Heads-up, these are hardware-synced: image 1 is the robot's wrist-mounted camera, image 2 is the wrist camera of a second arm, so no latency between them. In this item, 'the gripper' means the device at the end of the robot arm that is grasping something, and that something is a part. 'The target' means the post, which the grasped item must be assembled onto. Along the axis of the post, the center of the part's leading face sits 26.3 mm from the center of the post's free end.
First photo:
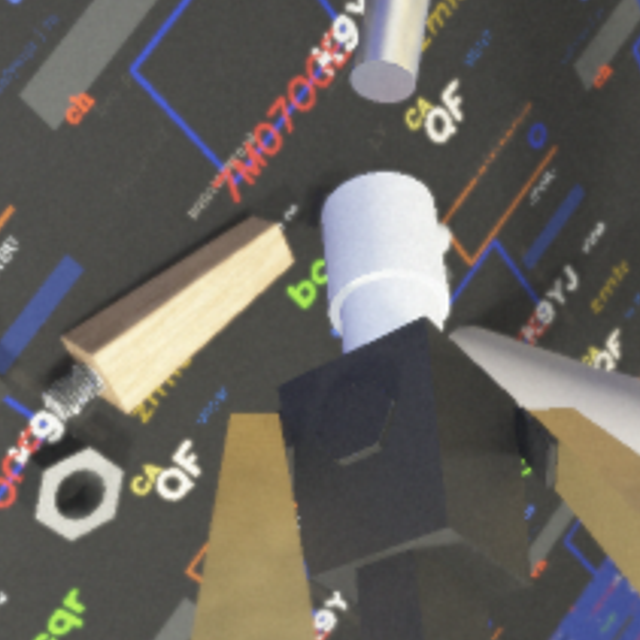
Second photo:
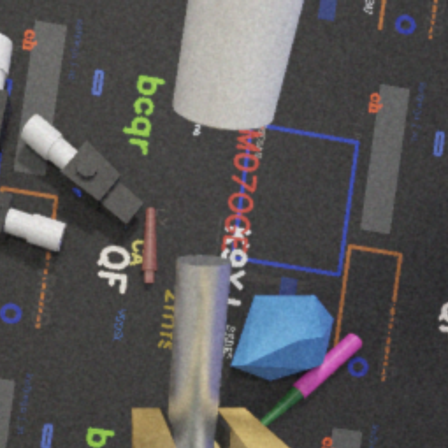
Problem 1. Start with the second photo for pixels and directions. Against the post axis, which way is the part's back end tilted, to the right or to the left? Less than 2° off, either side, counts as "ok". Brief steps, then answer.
Leading end at (222, 112)
10 mm back along its center line: (235, 46)
If it were straight, that would be at (227, 44)
The difference has a component of 7.8 px to the right
At about 6.19 px/mm, that's 7.8 / 6.19 = 1.3 mm
Its back end leans asin(1.3 / 10) = 7° that way, so its leading end points to the left
Answer: right
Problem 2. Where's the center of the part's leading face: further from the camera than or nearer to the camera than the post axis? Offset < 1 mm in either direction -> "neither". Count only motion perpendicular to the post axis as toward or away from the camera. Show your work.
The second photo: leading end at (222, 112), post at (204, 260)
The first photo: leading end at (377, 213), post at (382, 82)
Let g be the gap along the axis, d the offset away from the second photo's camera, and s the offset to the right in the second photo
s ≈ 1.3 mm
In the second photo it looks 25.0 mm out along the axis: 0.98 g + 0.2 d = 25.0
In the first photo it looks 2.8 mm across the axis (right is positive): -0.87 d - 0.49 s = 2.8
Solving: g = 26.3 mm, d = -4.0 mm
Answer: nearer
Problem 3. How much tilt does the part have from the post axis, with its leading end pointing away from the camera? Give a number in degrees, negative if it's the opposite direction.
+18
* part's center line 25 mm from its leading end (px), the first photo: (392, 338)
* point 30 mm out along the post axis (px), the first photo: (354, 240)
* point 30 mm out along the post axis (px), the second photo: (216, 89)
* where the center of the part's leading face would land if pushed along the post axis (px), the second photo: (210, 264)
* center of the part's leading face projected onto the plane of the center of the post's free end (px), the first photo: (401, 73)
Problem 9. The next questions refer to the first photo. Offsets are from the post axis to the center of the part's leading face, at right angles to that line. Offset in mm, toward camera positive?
3.0 mm
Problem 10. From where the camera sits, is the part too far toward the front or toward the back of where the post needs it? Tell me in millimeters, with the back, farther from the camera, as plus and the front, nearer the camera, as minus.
-3.0 mm
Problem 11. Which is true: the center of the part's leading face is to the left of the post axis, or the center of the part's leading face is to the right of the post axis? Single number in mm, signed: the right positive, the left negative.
+2.8
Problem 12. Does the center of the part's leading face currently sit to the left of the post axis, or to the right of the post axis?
right
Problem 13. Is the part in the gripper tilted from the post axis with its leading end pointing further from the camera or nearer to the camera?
further
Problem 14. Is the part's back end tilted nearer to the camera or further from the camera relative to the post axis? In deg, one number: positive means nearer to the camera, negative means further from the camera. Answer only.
+15
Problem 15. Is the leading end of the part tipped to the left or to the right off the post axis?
left
